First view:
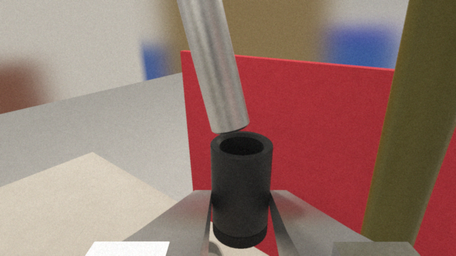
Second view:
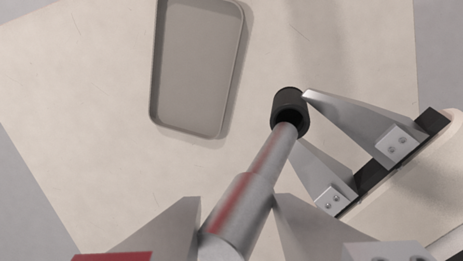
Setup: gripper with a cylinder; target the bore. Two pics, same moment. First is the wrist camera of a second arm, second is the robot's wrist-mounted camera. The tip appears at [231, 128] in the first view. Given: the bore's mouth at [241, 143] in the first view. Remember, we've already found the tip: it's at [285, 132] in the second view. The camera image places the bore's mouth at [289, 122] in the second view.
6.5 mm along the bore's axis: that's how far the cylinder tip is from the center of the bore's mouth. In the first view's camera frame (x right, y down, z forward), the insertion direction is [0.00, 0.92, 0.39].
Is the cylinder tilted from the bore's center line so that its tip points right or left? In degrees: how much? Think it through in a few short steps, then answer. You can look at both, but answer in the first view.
Tip at [231, 128]
30 mm back along its center line: [211, 48]
If it were straight, that would be at [231, 46]
The difference has a component of 20.8 px left
At about 2.9 px/mm, that's 20.8 / 2.9 = 7.2 mm
Its back end leans asin(7.2 / 30) = 14° that way, so its tip points right
=> 14° right

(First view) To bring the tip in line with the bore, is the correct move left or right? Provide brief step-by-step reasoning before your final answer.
Tip at [231, 128], bore at [241, 143]
Gap along the axis ≈ 6.5 mm
Pushed straight in, it lands at [231, 143]
Its miss has a component of 10.5 px left
Scale that way ≈ 2.56 px/mm
Offset = 10.5 / 2.56 = 4.1 mm
=> Right

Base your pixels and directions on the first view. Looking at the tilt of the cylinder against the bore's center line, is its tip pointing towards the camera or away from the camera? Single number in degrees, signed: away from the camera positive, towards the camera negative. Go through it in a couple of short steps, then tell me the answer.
If it were straight, the cylinder would be seen about 67° from end-on
It's seen about 75° from end-on
Its back end leans 75 - 67 = 8° away from the camera, so its tip points towards the camera
=> -8
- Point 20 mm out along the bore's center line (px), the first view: [242, 93]
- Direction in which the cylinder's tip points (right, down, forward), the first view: [0.24, 0.94, 0.26]
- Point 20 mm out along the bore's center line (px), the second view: [289, 136]
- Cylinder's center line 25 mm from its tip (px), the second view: [273, 154]
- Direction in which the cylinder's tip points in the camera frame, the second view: [0.41, -0.46, 0.78]
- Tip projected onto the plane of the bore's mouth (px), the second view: [286, 128]
